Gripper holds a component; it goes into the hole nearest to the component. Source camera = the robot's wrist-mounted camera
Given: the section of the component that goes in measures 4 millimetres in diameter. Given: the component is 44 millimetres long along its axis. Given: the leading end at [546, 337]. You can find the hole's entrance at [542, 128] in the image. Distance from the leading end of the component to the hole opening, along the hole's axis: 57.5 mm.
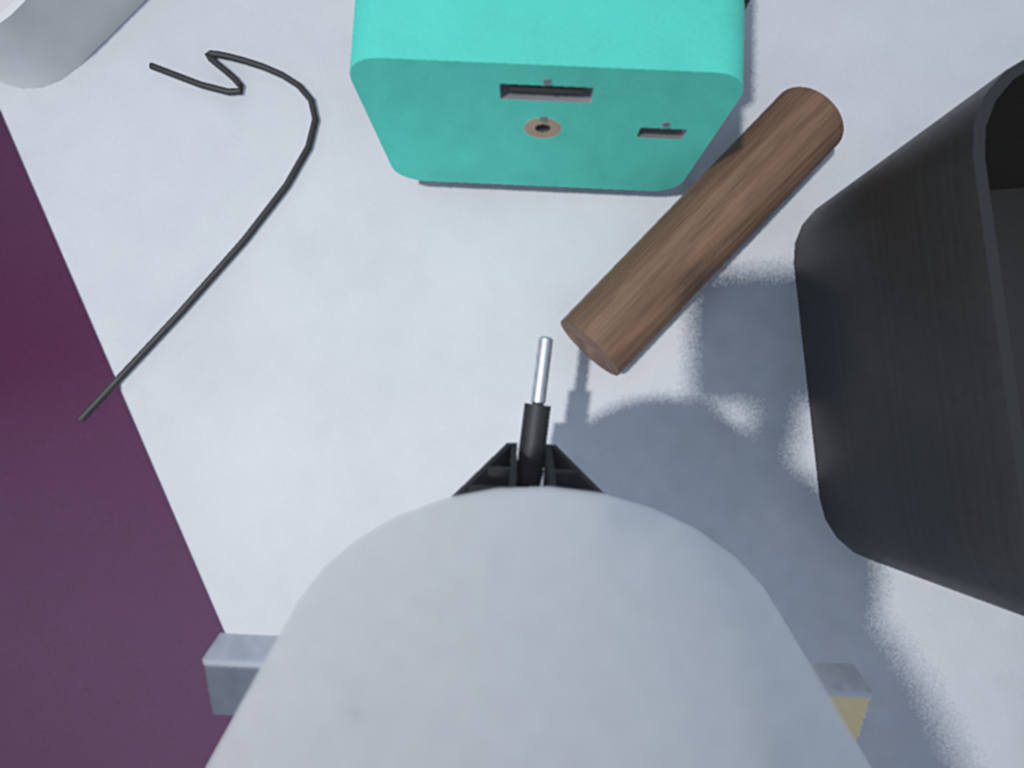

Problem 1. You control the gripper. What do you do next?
Swing the component's rear end 4° right and 3° closer to the camera, pivoting on its leading end. Move the component 3.4 mm left and 0.5 mm closer to the camera. Then slide it straight in.
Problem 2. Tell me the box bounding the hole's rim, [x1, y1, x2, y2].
[534, 123, 550, 132]
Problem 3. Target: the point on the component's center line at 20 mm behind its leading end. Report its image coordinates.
[536, 411]
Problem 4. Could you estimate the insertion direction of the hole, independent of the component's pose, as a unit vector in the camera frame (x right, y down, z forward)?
[0.05, -1.00, 0.08]
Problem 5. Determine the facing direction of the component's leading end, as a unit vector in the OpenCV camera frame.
[0.12, -0.99, 0.03]
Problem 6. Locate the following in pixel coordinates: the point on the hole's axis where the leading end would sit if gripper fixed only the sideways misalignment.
[533, 336]
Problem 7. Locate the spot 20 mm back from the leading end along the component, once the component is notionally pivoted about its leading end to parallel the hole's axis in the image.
[542, 412]
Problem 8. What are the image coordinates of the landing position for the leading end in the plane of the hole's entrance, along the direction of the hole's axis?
[555, 129]
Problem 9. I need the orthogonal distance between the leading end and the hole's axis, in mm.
3.5
